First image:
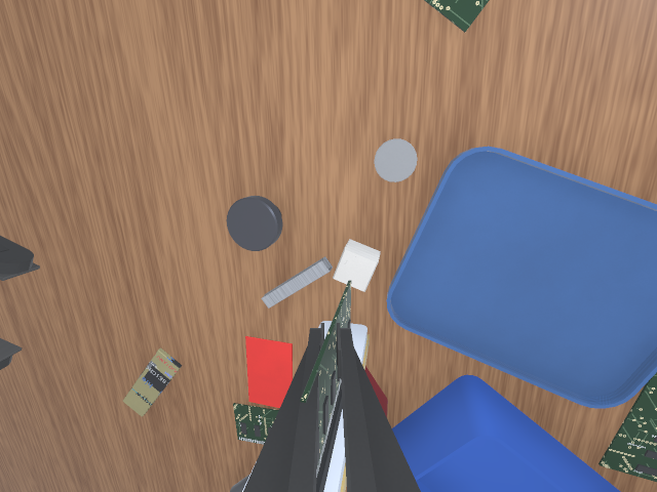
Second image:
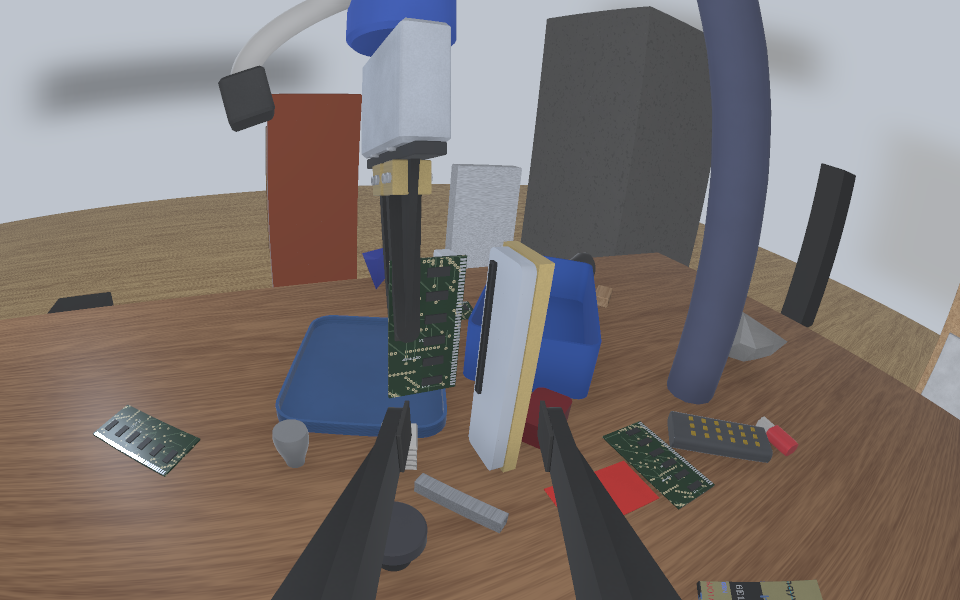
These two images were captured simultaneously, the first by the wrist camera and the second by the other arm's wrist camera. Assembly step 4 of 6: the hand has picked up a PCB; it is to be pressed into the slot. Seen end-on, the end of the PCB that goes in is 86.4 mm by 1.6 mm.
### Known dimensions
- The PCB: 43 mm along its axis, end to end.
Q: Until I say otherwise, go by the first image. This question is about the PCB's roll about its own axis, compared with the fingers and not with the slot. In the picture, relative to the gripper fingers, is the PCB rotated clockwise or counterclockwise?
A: It's rotated clockwise.
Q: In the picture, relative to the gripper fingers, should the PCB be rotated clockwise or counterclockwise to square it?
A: It should be rotated counterclockwise.
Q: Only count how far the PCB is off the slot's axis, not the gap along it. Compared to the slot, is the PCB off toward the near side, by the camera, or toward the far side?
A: Toward the near side, 6 mm.
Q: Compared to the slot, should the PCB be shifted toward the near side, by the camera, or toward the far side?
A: Toward the far side, 6 mm.
